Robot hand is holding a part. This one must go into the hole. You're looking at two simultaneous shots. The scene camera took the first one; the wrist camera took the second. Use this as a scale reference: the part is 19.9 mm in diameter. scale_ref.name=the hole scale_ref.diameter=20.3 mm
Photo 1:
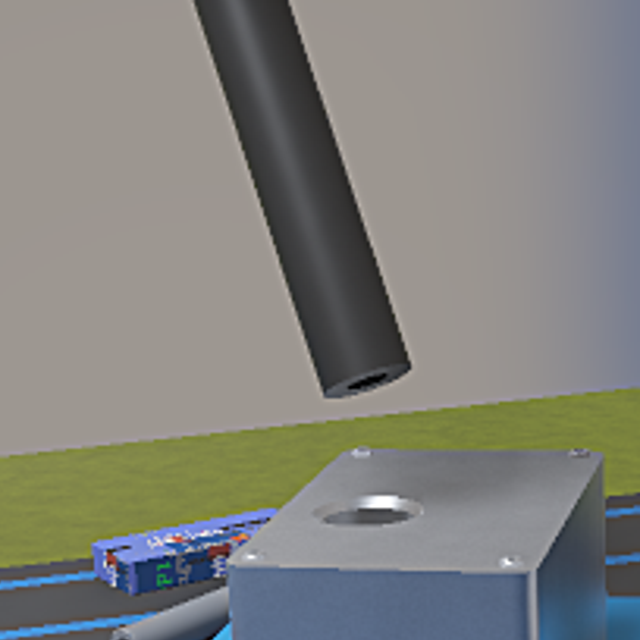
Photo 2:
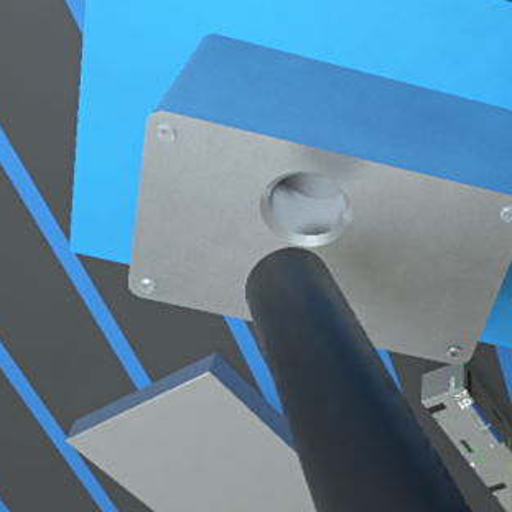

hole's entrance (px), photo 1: (367, 511)
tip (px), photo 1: (367, 381)
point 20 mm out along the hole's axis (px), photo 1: (363, 420)
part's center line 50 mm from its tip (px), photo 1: (296, 166)
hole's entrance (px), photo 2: (305, 209)
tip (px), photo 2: (288, 287)
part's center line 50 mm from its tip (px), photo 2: (341, 403)
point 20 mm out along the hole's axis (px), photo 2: (291, 259)
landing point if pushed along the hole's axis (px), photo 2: (308, 214)
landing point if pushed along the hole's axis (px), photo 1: (373, 510)
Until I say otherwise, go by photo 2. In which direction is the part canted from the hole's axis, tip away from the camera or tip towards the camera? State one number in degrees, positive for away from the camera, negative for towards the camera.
22
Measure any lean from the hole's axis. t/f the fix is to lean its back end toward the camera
false
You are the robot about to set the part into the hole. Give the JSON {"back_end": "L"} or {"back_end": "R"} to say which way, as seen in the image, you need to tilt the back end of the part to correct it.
{"back_end": "L"}
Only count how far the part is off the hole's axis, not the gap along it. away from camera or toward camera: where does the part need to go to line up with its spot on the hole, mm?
toward camera, 1.1 mm
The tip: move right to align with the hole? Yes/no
no
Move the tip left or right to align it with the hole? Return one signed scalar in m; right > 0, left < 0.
-0.0011
